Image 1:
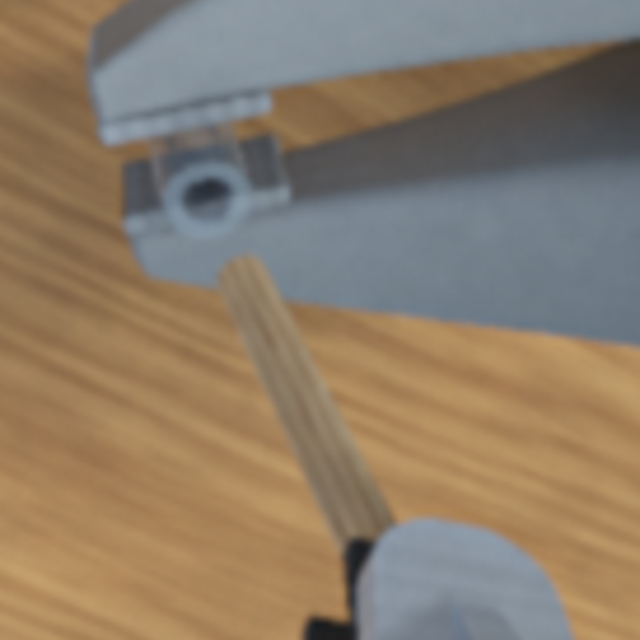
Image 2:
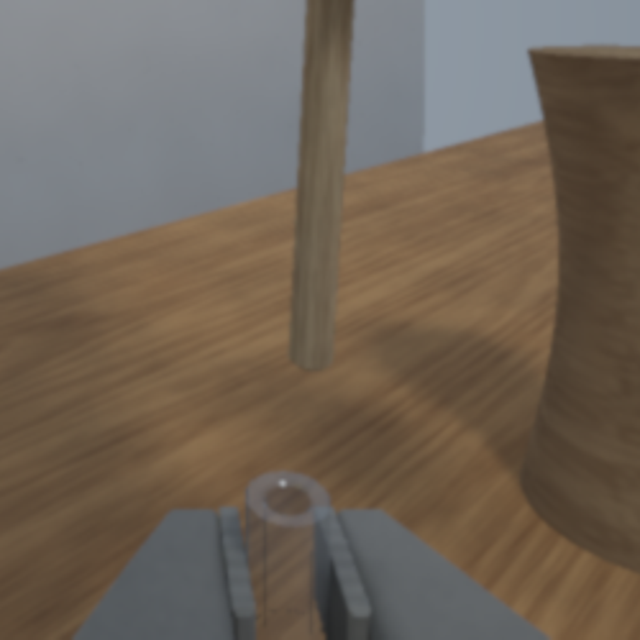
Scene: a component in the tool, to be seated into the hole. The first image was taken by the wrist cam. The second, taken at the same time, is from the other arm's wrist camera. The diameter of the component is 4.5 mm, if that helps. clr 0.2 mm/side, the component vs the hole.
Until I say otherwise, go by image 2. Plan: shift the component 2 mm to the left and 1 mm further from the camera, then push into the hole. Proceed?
No. Swing the component's back end 3° to the left and 5° further from the camera, pivoting on its tip. Then make that move, and slide it straight in.
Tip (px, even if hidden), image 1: (240, 273)
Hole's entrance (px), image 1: (207, 201)
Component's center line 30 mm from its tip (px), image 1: (345, 491)
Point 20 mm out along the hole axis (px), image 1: (241, 327)
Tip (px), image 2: (310, 361)
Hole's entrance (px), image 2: (287, 497)
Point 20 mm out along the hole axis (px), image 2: (288, 312)
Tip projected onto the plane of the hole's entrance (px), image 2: (309, 504)
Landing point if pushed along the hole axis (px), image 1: (214, 180)
